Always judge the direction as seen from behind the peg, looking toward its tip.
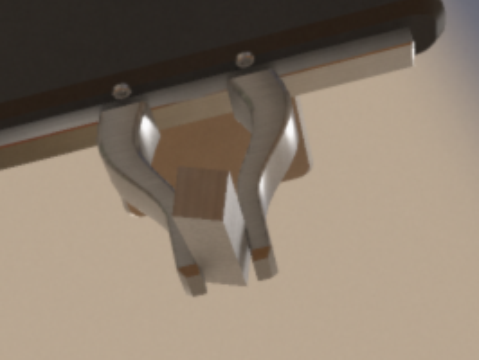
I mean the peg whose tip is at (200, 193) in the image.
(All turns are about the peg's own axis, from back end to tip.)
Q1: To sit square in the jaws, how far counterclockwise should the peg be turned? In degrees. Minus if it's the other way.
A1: -20
